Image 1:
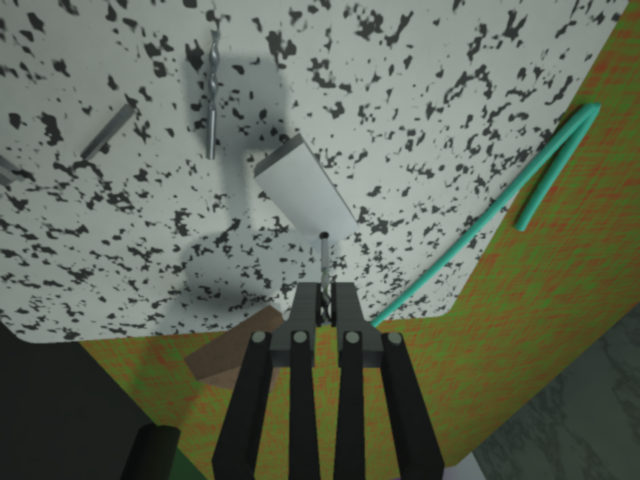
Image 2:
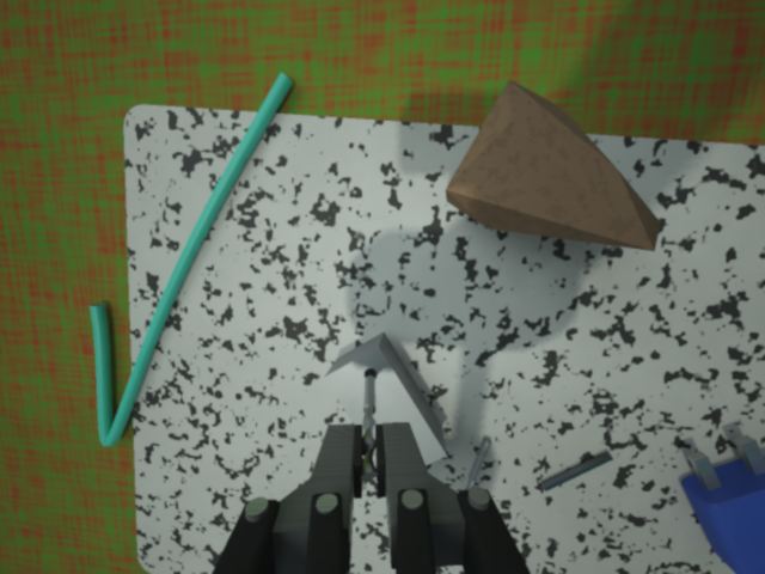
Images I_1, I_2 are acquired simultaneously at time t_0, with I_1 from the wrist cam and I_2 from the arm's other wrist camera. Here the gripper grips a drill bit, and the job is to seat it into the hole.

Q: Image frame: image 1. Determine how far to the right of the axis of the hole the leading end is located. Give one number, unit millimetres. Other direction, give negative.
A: -0.6
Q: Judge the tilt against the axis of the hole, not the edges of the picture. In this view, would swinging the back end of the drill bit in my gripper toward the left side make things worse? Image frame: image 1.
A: Yes
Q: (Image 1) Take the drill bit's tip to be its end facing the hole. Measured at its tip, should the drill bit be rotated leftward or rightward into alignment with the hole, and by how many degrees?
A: Leftward, 9°
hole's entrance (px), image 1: [324, 235]
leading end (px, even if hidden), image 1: [324, 241]
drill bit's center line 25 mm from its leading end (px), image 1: [325, 268]
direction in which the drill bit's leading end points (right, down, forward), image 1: [0.00, -0.59, 0.80]
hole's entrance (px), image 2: [370, 374]
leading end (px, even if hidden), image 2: [369, 380]
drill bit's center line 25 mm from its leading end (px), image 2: [369, 408]
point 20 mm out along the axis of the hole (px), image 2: [363, 395]
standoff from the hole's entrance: 5.9 mm
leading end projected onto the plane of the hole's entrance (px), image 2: [371, 374]
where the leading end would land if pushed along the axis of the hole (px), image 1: [323, 235]
